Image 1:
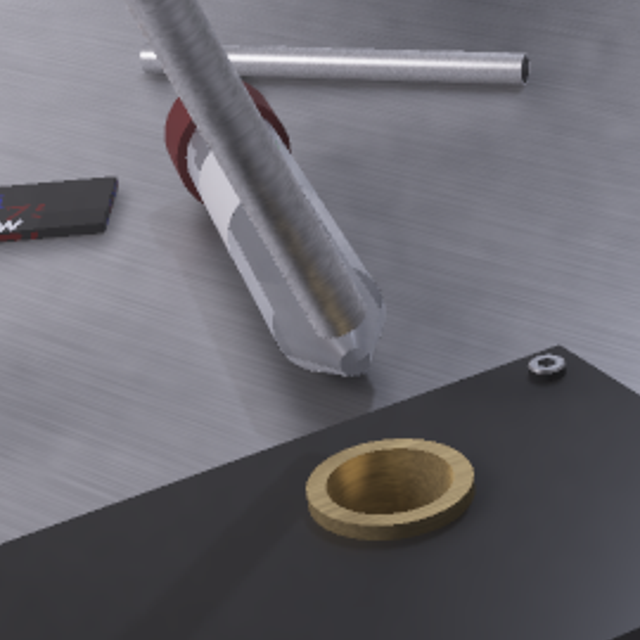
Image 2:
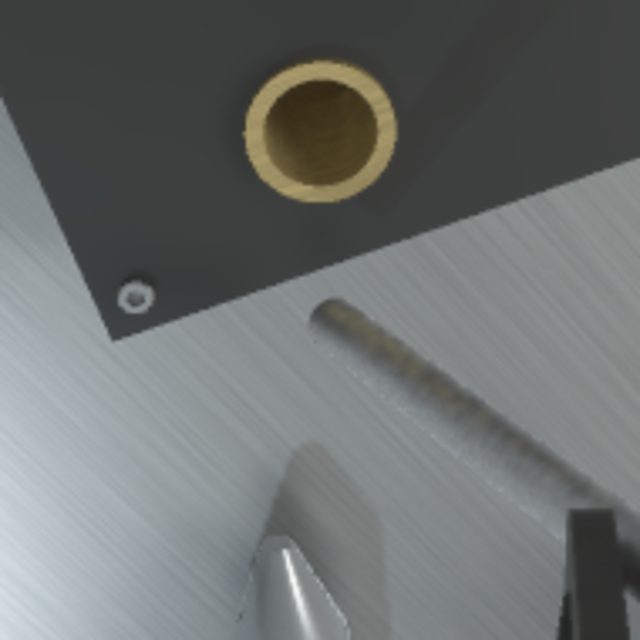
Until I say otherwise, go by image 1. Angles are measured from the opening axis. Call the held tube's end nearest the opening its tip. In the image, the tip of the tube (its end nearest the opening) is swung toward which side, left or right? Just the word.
right
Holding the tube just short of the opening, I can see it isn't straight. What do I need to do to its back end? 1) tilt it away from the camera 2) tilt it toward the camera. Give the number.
1
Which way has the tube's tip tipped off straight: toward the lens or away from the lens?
Away from the lens, by 11.1°.
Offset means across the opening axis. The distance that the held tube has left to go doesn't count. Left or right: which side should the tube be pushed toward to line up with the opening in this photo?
right
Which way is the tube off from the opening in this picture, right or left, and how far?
Left, 3.3 mm
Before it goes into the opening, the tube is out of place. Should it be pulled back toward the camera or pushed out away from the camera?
Pulled back
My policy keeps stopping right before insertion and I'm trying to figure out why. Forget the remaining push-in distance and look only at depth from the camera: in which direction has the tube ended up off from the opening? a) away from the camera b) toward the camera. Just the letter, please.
a
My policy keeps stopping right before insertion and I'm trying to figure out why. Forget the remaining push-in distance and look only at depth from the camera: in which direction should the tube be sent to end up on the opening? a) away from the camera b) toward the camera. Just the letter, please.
b
